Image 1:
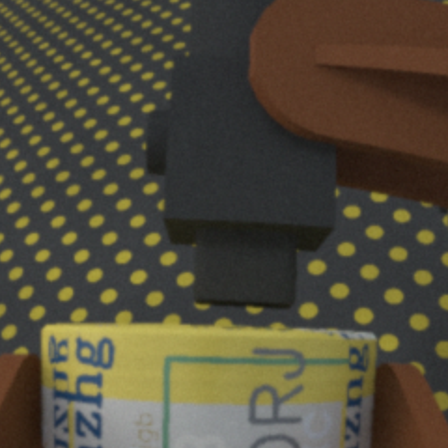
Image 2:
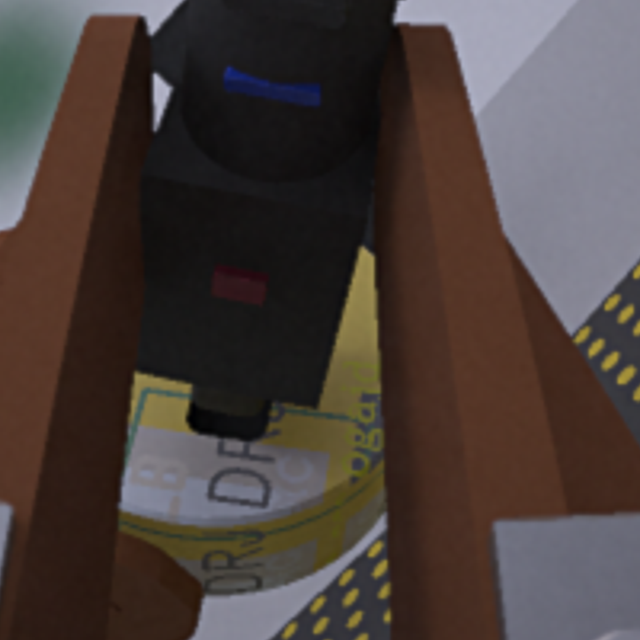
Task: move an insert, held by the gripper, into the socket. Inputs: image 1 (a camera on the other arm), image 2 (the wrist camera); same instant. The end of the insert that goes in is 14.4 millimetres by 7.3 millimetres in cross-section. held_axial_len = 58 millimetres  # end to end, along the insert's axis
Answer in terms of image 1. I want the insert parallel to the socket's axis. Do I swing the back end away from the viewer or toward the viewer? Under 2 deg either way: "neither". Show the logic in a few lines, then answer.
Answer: If it were straight, the insert would be seen about 91° from end-on
It's seen about 97° from end-on
Its back end leans 97 - 91 = 6° away from the viewer, so its tip points toward the viewer
=> toward
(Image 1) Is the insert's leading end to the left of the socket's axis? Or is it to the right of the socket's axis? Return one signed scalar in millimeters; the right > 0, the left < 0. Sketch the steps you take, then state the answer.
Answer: Tip at (243, 304), socket at (242, 327)
Gap along the axis ≈ 3.3 mm
Pushed straight in, it lands at (243, 327)
Its miss has a component of 0.2 px to the right
Scale that way ≈ 6.97 px/mm
Offset = 0.2 / 6.97 = 0.0 mm
=> 0.0
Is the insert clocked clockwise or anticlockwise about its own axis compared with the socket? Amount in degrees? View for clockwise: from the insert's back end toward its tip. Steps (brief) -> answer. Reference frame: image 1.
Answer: Across its tip, its midline runs from (195, 302) to (291, 306)
Matched to the socket, that would run from (195, 302) to (291, 306)
So it's rolled about 0°
=> 0 deg
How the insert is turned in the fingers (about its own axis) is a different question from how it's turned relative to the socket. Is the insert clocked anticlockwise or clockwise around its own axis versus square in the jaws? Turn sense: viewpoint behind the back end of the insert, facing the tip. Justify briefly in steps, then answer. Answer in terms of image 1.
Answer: Across its tip, its midline runs from (195, 302) to (291, 306)
Square in the fingers, that would run from (196, 301) to (289, 307)
So it's rolled about 8° clockwise
=> clockwise
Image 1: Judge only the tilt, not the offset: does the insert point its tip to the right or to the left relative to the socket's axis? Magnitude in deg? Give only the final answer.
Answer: left, 1 deg
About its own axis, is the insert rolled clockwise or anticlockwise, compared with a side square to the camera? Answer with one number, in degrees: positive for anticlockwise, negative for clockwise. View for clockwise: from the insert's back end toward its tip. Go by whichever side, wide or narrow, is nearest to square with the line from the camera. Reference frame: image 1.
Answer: 3
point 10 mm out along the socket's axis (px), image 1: (244, 258)
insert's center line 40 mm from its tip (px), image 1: (252, 55)
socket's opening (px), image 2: (236, 379)
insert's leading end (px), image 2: (236, 359)
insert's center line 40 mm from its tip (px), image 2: (285, 49)
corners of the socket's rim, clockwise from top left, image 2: (210, 318), (286, 329), (264, 444), (181, 432)
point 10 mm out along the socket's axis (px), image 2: (236, 317)
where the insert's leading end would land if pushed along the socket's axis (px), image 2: (235, 379)
